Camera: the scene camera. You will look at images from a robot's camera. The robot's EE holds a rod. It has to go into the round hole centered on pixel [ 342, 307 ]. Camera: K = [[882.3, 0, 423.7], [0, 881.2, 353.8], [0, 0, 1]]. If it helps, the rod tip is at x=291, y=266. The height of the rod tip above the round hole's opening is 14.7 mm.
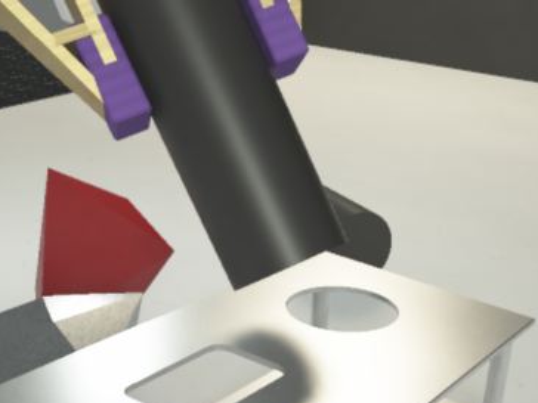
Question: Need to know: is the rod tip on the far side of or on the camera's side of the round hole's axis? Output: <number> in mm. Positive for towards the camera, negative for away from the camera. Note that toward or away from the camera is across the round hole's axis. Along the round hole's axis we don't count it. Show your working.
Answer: Tip at x=291, y=266, round hole at x=342, y=307
Gap along the axis ≈ 14.7 mm
Pushed straight in, it lands at x=288, y=326
Its miss has a component of 22.0 px towards the camera
Scale that way ≈ 1.79 px/mm
Offset = 22.0 / 1.79 = 12.3 mm
Answer: 12.3
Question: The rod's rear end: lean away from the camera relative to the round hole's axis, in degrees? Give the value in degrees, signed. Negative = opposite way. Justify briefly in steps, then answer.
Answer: If it were straight, the rod would be seen about 68° from end-on
It's seen about 89° from end-on
Its rear end leans 89 - 68 = 21° away from the camera, so its tip points towards the camera
Answer: 21
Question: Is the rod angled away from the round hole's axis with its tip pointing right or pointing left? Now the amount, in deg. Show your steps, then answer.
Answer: Tip at x=291, y=266
50 mm back along its center line: x=190, y=48
If it were straight, that would be at x=303, y=26
The difference has a component of 118.9 px left
At about 5.05 px/mm, that's 118.9 / 5.05 = 23.5 mm
Its rear end leans asin(23.5 / 50) = 28° that way, so its tip points right
Answer: 28° right
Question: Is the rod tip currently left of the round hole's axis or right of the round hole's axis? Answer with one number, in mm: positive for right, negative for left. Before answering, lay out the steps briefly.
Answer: Tip at x=291, y=266, round hole at x=342, y=307
Gap along the axis ≈ 14.7 mm
Pushed straight in, it lands at x=288, y=326
Its miss has a component of 53.0 px left
Scale that way ≈ 4.3 px/mm
Offset = 53.0 / 4.3 = 12.3 mm
Answer: -12.3
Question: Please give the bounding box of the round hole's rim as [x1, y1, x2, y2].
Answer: [285, 285, 399, 332]
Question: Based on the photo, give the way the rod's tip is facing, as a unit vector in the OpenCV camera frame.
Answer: [0.40, 0.90, 0.16]
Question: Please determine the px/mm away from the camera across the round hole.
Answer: 1.7
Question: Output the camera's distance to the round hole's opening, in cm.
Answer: 21.4 cm
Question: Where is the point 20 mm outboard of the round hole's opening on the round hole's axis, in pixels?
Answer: x=348, y=229
